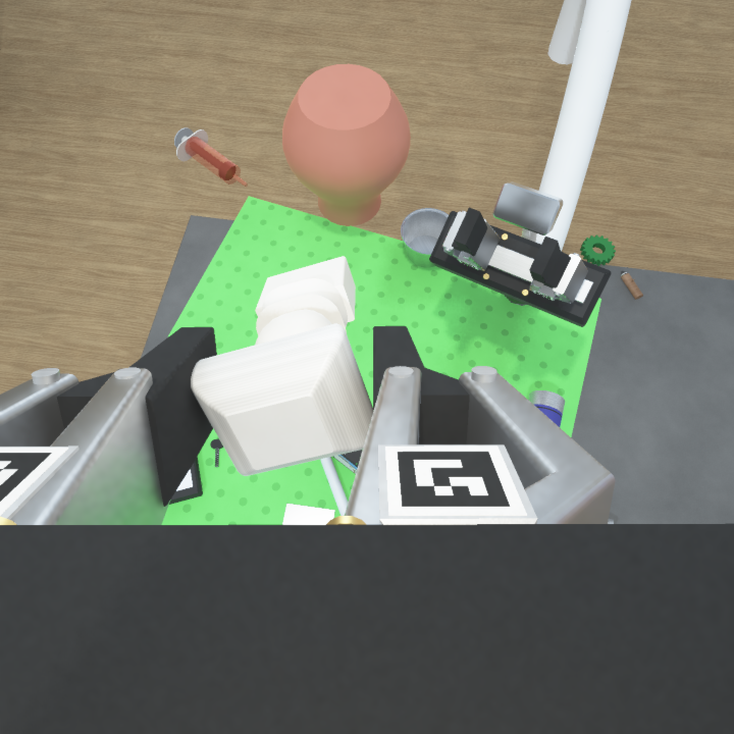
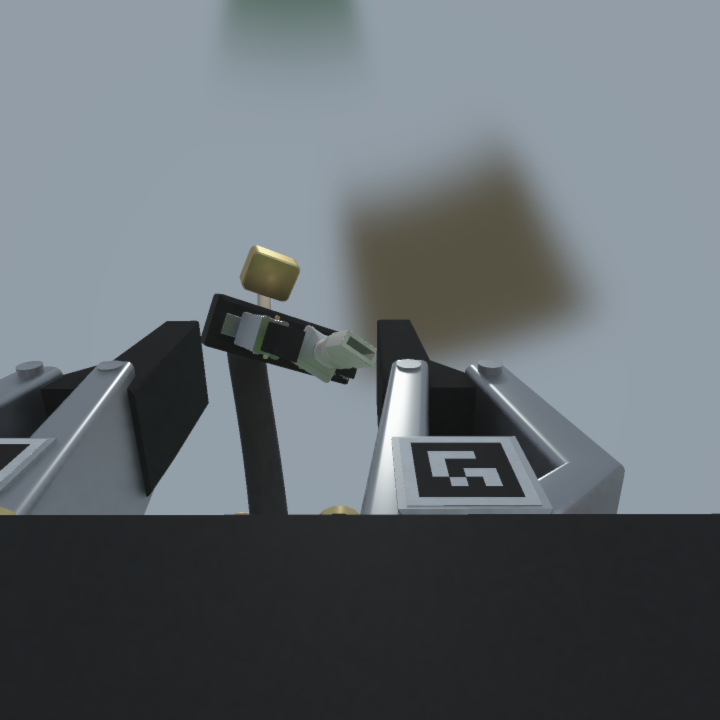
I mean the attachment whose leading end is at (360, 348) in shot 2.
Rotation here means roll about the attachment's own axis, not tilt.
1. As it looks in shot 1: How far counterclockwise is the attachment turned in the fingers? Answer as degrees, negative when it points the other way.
16
